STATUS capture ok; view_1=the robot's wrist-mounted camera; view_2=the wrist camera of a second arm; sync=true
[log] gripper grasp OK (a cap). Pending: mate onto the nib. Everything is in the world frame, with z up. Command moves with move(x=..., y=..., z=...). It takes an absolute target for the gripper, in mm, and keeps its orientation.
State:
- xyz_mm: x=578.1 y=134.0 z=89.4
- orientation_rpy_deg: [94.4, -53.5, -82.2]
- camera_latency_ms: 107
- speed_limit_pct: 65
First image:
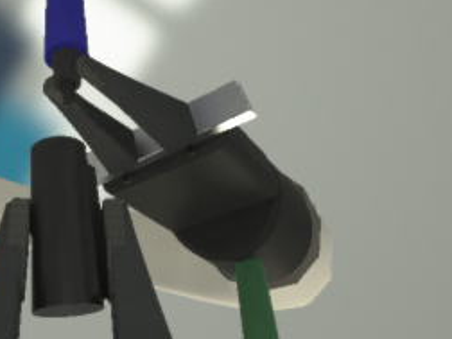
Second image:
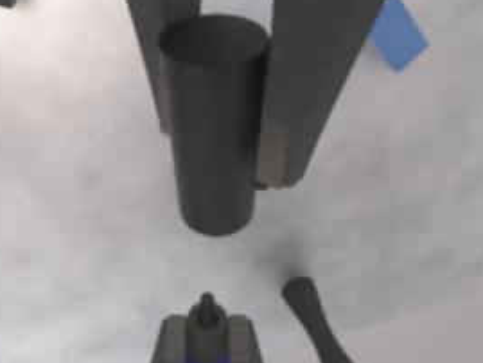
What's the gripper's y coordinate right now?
134.0 mm
